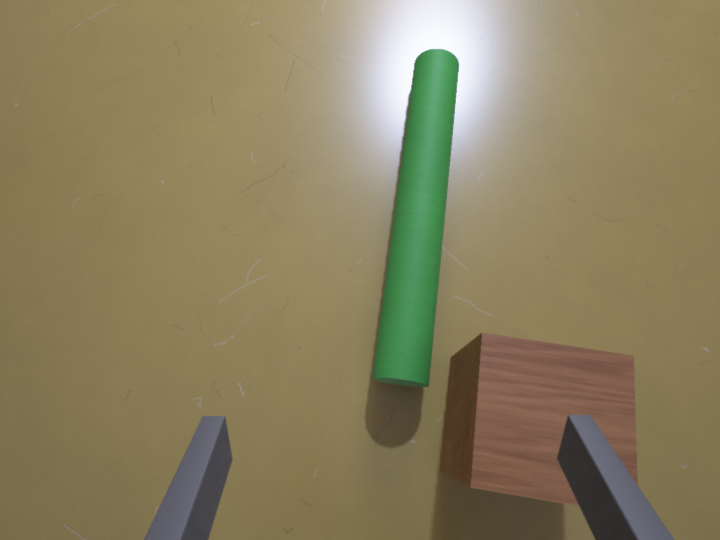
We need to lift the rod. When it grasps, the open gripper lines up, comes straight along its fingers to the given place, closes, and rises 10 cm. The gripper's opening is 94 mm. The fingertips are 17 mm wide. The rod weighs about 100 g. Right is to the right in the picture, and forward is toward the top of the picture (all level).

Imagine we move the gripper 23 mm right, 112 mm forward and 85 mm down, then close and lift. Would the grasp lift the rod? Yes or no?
Yes

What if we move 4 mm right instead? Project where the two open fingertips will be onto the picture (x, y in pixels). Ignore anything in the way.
[243, 438] and [576, 437]

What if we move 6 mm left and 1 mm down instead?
[207, 438] and [538, 437]

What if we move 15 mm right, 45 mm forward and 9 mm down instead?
[295, 294] and [578, 294]

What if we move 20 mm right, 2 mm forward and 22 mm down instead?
[309, 430] and [595, 429]

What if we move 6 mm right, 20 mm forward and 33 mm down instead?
[275, 376] and [534, 376]

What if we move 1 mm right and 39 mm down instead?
[259, 436] and [519, 435]

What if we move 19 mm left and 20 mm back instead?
[151, 517] and [501, 516]
